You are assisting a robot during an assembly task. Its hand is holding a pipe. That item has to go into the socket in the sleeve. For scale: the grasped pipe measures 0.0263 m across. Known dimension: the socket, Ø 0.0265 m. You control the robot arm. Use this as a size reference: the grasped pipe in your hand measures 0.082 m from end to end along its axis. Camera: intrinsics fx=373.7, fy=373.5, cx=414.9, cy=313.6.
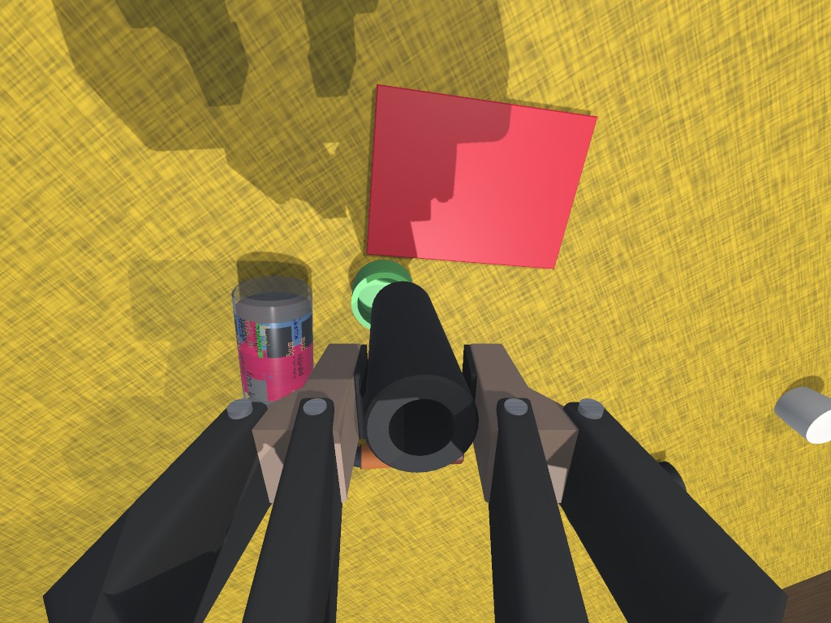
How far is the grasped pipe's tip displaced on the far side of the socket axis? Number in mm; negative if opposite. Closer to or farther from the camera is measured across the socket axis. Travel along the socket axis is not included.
-5

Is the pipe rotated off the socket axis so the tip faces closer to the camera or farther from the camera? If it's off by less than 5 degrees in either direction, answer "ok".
farther

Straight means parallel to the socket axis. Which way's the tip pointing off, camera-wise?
Away from the camera.

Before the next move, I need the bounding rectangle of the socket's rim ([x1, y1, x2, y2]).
[357, 278, 411, 327]

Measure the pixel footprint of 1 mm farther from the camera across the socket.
1.9

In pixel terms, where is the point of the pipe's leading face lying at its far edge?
(405, 338)

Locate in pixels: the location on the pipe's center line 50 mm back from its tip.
(411, 363)

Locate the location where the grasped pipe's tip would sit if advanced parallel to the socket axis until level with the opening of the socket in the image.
(398, 291)

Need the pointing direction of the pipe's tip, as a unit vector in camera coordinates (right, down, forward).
[-0.09, -0.33, 0.94]

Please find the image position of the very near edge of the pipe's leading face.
(398, 281)

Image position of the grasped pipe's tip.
(402, 310)

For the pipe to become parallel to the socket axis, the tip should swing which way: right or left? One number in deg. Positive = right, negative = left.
-1

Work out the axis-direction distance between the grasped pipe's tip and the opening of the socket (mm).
22 mm

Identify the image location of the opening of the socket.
(384, 303)

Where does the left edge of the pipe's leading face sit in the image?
(371, 314)
